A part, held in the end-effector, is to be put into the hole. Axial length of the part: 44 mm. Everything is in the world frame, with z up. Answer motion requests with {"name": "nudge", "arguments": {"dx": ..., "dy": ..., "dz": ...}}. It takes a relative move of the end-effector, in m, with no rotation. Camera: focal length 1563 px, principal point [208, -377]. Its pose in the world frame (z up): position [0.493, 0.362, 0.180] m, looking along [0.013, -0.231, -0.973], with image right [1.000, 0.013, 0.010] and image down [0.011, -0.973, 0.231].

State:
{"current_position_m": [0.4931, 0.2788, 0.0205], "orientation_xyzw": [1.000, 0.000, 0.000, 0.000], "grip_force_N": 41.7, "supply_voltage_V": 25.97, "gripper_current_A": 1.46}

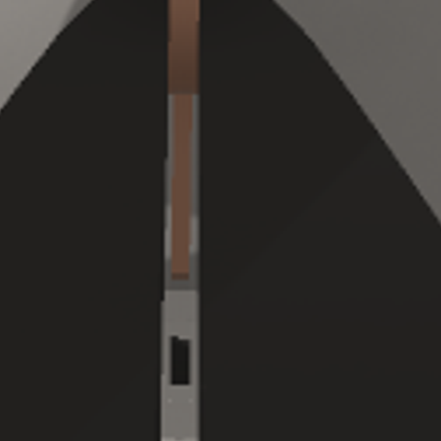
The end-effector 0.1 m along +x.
{"name": "nudge", "arguments": {"dx": 0.1000, "dy": 0.0000, "dz": 0.0000}}

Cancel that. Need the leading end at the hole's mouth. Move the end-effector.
{"name": "nudge", "arguments": {"dx": 0.0001, "dy": -0.0113, "dz": 0.0000}}
